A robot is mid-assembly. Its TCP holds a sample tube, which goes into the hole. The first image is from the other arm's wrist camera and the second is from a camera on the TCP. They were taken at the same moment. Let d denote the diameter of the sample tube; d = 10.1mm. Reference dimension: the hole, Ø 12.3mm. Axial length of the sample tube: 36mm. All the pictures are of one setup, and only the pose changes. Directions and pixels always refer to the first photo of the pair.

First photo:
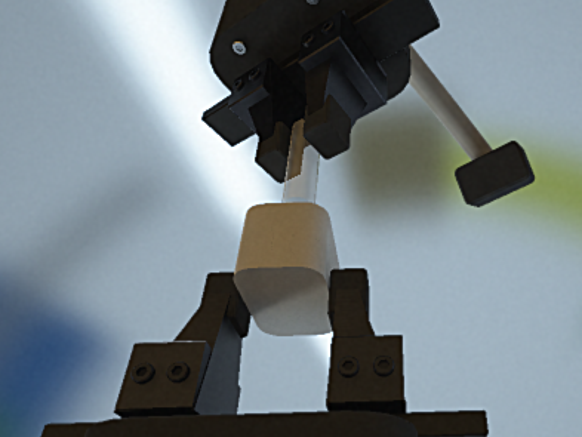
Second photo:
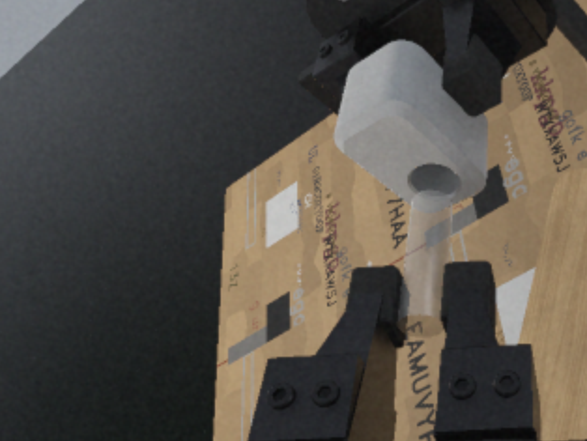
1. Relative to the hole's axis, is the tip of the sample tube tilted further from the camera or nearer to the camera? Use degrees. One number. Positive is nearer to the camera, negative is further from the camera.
0

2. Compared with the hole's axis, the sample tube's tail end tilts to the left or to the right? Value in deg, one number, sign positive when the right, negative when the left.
0

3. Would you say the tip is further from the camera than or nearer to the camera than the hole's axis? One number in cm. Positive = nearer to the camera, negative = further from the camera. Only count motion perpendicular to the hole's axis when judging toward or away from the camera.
0.00
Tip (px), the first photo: (298, 207)

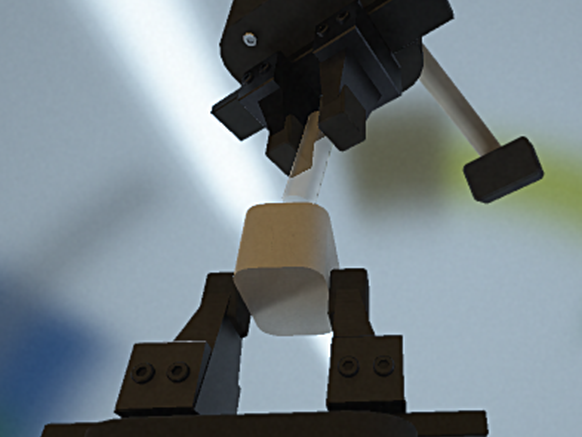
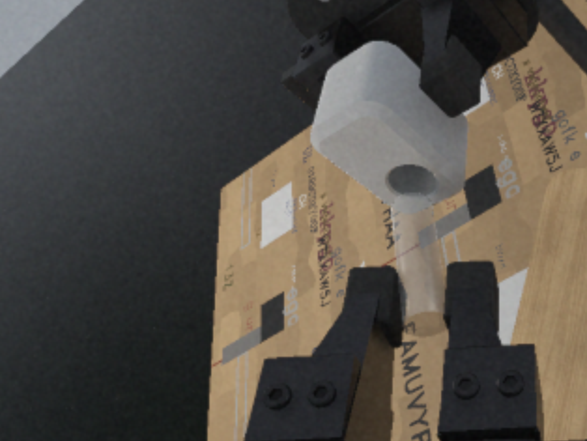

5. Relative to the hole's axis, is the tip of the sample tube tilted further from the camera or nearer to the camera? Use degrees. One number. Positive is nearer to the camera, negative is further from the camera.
-7

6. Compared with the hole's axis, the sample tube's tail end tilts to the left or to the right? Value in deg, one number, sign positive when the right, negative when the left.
+8

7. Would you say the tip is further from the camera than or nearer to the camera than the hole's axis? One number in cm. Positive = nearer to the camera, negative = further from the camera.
+0.06
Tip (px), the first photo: (297, 205)

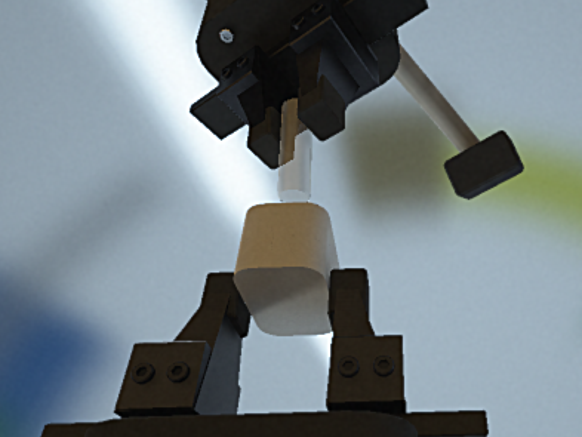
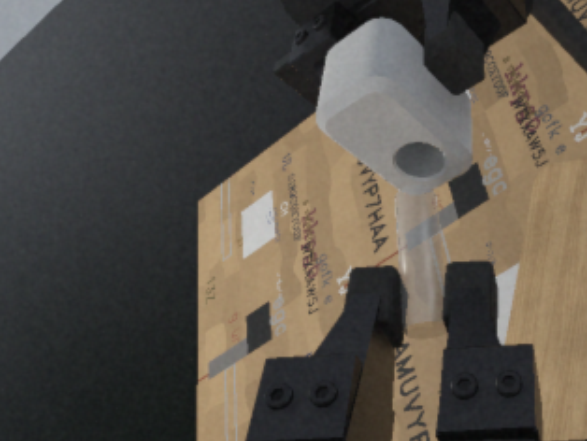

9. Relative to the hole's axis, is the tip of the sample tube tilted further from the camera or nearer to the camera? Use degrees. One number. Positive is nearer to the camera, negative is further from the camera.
-9

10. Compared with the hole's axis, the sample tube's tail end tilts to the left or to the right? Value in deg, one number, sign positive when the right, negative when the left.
-4

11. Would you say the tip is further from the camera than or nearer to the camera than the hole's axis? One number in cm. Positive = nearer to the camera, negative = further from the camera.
+0.01
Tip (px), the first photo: (293, 198)
